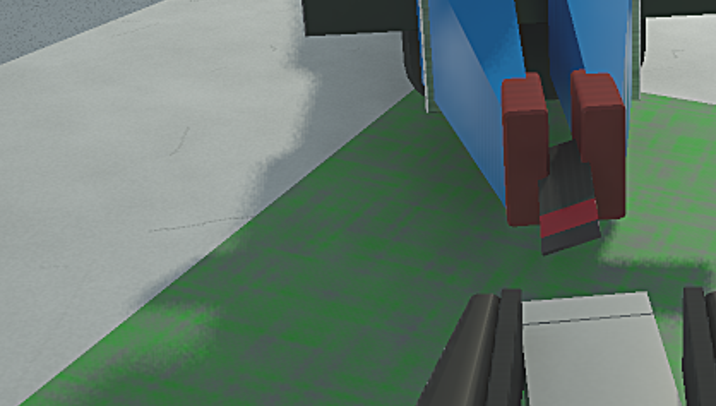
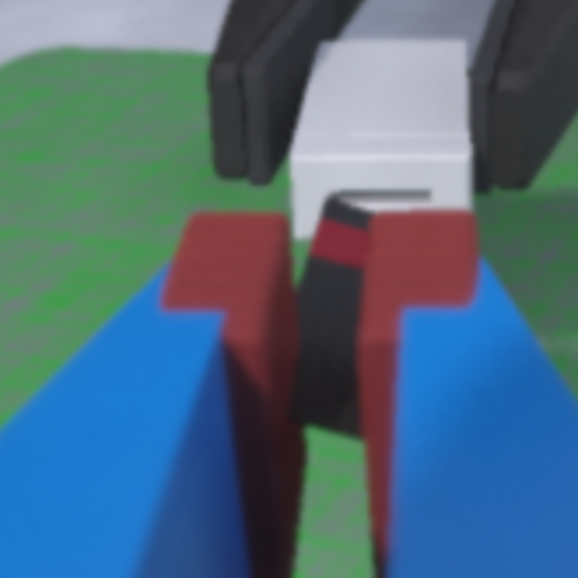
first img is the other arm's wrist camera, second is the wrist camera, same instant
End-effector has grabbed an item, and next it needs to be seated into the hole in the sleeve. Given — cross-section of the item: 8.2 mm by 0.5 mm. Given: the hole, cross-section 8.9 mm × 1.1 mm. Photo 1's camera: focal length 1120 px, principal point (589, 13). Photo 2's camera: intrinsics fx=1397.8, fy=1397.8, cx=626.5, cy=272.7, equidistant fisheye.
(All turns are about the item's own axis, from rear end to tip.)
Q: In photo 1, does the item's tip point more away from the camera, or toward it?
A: Toward

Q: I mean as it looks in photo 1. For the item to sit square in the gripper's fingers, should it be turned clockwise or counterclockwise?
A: Clockwise

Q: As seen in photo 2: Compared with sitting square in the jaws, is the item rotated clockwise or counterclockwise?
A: Clockwise
